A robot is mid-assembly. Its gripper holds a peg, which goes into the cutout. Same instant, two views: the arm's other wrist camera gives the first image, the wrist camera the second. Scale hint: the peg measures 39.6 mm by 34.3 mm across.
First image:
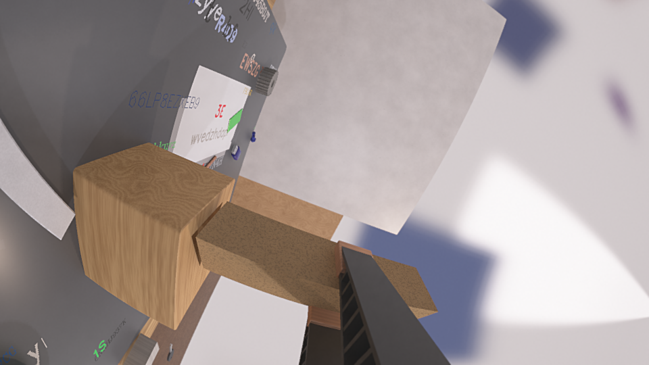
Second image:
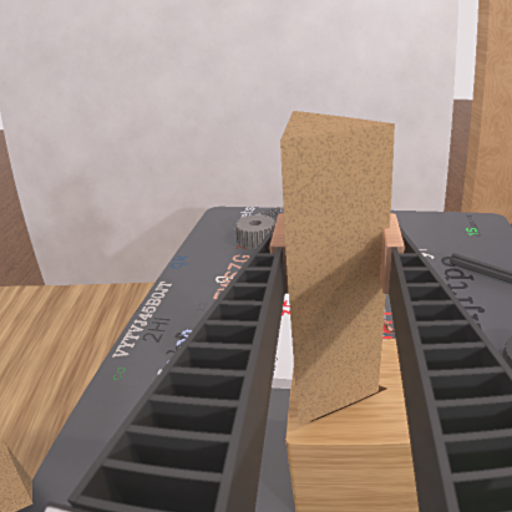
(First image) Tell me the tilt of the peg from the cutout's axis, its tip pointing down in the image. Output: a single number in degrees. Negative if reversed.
0.0

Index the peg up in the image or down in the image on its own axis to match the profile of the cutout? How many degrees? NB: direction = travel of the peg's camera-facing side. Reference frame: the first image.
0.0°

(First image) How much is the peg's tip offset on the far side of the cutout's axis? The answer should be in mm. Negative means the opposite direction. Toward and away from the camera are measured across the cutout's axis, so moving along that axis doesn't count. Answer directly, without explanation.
-7.2

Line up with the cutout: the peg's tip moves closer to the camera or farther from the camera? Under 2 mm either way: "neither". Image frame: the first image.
Farther
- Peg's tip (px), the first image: (209, 235)
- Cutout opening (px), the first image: (205, 234)
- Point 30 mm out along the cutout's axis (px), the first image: (257, 256)
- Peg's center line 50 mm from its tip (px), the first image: (302, 271)
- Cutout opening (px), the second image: (337, 389)
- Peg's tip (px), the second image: (327, 391)
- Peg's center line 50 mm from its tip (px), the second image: (325, 302)
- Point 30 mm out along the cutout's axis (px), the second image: (337, 340)
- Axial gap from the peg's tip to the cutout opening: 3.9 mm
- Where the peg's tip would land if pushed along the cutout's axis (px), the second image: (327, 397)
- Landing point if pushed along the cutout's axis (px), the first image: (202, 232)
